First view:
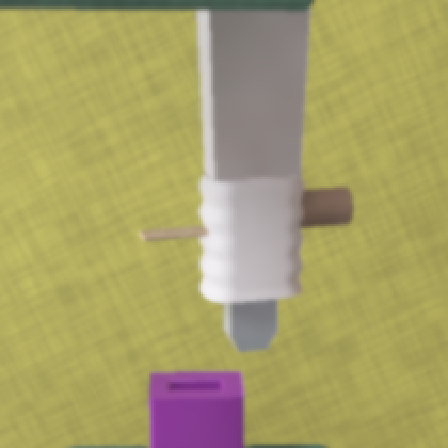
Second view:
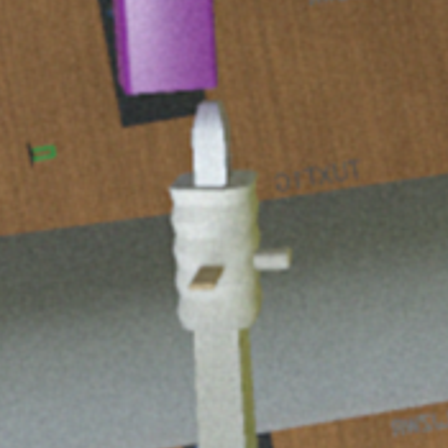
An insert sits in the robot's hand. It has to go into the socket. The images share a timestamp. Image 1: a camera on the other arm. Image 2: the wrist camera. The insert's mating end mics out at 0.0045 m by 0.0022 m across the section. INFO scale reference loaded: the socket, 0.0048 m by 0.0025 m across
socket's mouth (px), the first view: (195, 384)
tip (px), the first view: (250, 348)
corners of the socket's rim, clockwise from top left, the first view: (169, 379), (220, 378), (222, 389), (170, 390)
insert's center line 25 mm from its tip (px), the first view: (252, 77)
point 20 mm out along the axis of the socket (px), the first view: (193, 169)
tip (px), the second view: (210, 101)
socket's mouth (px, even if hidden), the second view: (167, 83)
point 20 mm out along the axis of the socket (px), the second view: (184, 353)
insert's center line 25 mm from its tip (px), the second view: (227, 416)
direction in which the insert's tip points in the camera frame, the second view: [-0.05, -0.92, -0.38]
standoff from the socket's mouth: 2.1 mm
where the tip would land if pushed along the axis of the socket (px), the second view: (208, 73)
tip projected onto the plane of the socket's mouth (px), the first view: (250, 369)

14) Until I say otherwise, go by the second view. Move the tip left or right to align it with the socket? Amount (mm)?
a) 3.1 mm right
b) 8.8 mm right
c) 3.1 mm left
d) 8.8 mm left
c

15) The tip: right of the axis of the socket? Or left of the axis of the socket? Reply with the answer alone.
right

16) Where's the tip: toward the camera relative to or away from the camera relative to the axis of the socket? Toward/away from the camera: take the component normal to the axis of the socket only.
away

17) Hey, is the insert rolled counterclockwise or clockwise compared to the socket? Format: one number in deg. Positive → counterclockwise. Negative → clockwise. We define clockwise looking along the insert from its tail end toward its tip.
+13.5

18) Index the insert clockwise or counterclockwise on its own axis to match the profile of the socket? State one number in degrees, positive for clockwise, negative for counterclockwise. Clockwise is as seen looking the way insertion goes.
+13.5
